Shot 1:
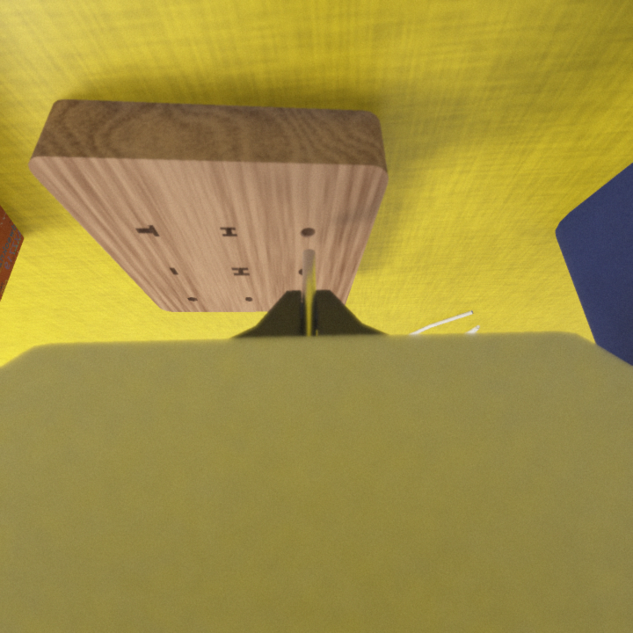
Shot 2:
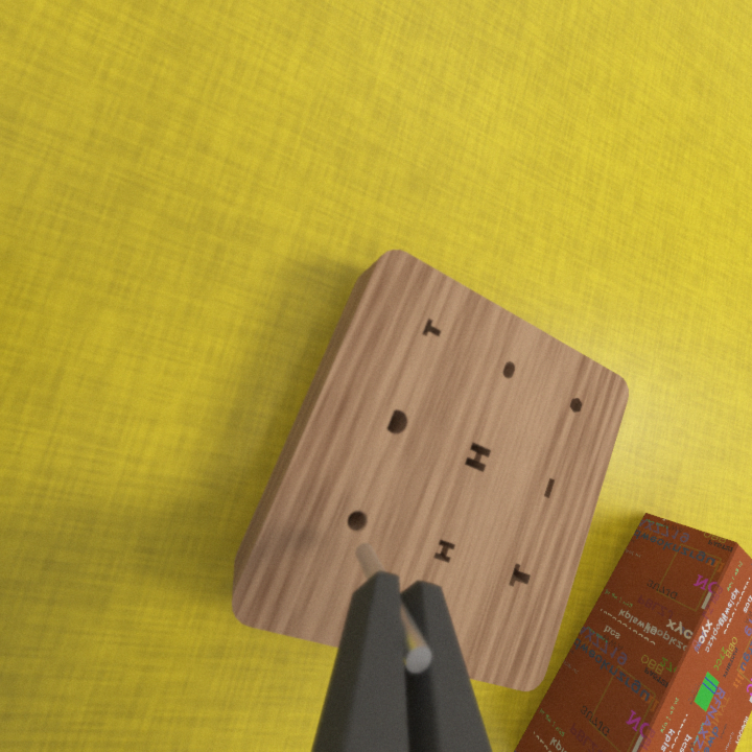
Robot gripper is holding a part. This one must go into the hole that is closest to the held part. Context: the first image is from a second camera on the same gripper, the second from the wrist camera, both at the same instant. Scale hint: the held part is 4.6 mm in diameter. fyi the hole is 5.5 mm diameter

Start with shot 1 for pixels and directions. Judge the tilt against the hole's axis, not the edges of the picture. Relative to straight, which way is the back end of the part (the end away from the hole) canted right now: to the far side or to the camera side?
Camera side

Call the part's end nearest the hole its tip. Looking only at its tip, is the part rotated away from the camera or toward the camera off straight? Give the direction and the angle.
Away from the camera, 6°

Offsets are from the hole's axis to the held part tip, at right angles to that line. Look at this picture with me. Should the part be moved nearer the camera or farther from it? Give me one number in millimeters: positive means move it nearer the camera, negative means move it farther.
-3.9 mm
